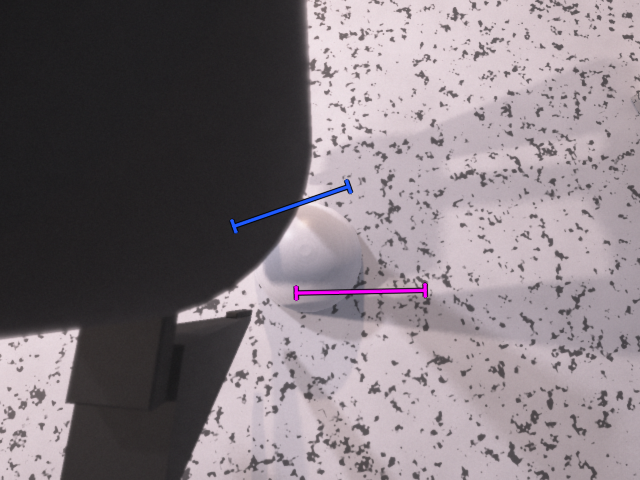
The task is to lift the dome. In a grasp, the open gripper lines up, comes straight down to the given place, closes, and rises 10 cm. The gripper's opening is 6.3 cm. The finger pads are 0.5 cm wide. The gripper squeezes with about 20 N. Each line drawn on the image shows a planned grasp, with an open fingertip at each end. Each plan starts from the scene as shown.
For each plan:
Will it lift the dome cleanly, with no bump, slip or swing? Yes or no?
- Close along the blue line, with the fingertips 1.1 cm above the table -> No
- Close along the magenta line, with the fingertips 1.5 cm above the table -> No
